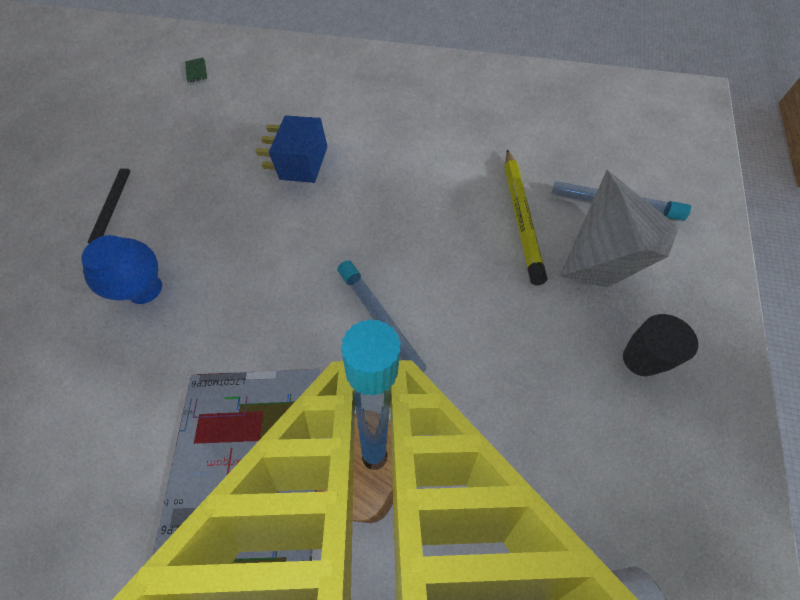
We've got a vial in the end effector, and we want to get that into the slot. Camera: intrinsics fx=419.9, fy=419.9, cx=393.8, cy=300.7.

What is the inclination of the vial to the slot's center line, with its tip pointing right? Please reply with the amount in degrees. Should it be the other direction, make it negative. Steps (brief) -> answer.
Tip at (373, 451)
50 mm back along its center line: (372, 403)
If it were straight, that would be at (352, 416)
The difference has a component of 19.0 px right
At about 4.25 px/mm, that's 19.0 / 4.25 = 4.5 mm
Its top leans asin(4.5 / 50) = 5° that way, so its tip points left
Answer: -5

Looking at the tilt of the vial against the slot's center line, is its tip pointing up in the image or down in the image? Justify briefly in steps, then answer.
Tip at (373, 451)
50 mm back along its center line: (372, 403)
If it were straight, that would be at (352, 416)
The difference has a component of 12.9 px up in the image
At about 4.28 px/mm, that's 12.9 / 4.28 = 3.0 mm
Its top leans asin(3.0 / 50) = 3° that way, so its tip points down in the image
Answer: down

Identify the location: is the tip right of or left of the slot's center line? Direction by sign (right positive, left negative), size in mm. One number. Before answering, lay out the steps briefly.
Tip at (373, 451), slot at (374, 456)
Gap along the axis ≈ 31.7 mm
Pushed straight in, it lands at (381, 464)
Its miss has a component of 6.8 px right
Scale that way ≈ 2.46 px/mm
Offset = 6.8 / 2.46 = 2.8 mm
Answer: +2.8

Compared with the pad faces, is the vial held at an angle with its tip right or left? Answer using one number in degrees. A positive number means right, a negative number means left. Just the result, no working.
0

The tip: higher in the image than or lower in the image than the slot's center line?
lower

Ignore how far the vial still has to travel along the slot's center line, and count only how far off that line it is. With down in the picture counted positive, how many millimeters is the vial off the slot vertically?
3.3 mm

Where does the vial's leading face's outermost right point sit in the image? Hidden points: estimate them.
(384, 451)

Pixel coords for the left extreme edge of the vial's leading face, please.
(362, 451)

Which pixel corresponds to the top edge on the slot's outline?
(375, 442)

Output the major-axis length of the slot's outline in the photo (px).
27 px

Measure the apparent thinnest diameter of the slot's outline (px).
25 px

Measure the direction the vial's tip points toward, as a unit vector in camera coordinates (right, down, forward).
[-0.04, 0.53, 0.85]
